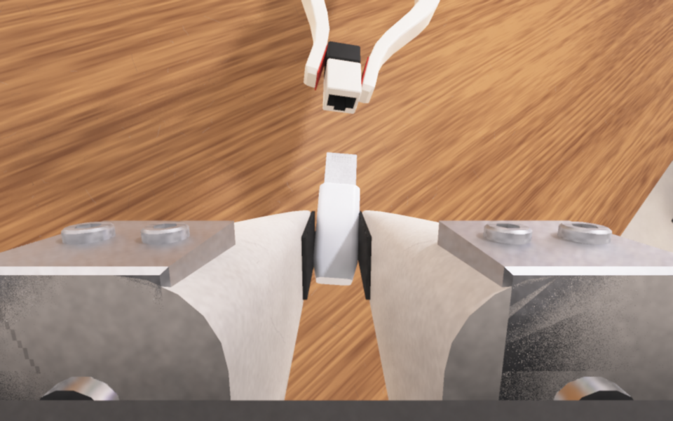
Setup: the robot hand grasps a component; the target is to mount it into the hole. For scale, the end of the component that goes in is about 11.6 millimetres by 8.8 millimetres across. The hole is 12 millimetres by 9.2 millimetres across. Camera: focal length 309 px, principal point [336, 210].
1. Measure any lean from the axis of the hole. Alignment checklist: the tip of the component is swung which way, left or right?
right

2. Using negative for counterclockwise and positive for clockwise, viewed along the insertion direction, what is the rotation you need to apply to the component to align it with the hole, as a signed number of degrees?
+6°

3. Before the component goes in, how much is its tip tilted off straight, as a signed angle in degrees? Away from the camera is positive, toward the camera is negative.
+4°
